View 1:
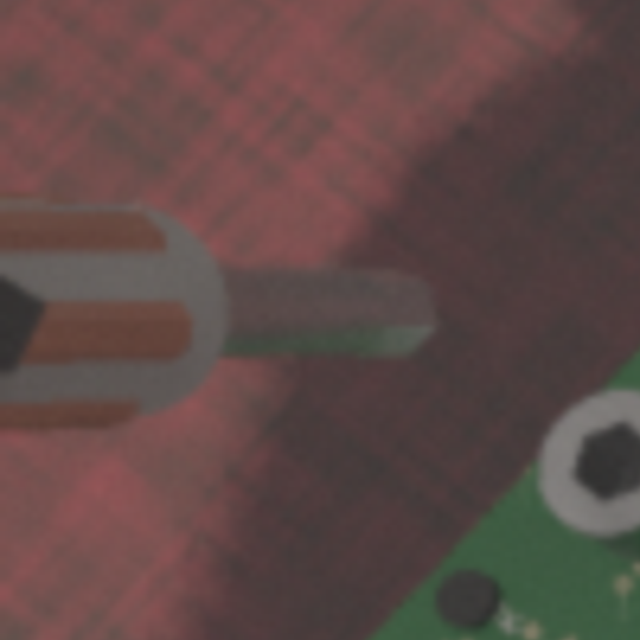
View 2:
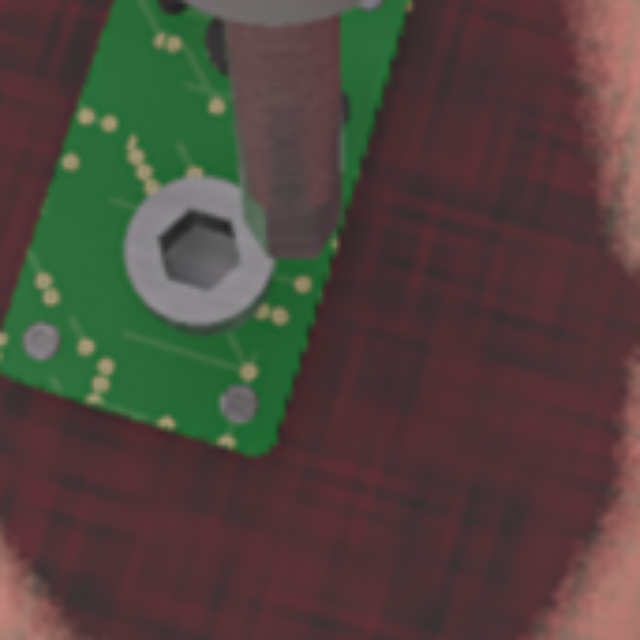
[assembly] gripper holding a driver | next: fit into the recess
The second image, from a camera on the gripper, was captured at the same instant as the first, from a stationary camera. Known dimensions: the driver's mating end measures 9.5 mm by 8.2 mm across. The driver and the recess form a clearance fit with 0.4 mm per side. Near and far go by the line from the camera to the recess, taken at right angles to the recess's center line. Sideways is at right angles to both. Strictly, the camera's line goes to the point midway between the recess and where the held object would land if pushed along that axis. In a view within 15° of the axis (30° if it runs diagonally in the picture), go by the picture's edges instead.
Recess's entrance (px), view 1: (613, 461)
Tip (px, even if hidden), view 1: (402, 311)
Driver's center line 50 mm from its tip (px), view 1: (104, 311)
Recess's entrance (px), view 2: (199, 249)
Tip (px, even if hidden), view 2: (292, 223)
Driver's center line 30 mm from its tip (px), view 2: (283, 40)
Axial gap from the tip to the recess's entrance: 34 mm
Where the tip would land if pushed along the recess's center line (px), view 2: (290, 276)
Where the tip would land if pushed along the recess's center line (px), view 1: (545, 407)
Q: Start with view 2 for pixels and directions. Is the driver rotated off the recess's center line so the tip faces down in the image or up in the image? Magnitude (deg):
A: Down, 20 degrees
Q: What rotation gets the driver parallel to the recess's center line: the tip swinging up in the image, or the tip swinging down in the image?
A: Up
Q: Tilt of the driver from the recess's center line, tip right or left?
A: Right
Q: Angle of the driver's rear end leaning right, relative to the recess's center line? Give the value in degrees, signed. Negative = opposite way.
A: -2
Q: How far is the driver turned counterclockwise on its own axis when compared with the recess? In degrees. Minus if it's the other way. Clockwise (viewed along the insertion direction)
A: +17
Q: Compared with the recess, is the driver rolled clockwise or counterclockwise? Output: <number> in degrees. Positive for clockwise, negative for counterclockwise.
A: -17
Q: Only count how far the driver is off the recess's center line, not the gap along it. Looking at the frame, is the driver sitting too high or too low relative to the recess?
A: Too low
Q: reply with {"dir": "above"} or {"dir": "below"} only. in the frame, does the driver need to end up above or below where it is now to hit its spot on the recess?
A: {"dir": "above"}
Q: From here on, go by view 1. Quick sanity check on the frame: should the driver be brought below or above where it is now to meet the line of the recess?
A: Below
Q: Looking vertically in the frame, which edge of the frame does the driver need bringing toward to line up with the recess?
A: The bottom edge
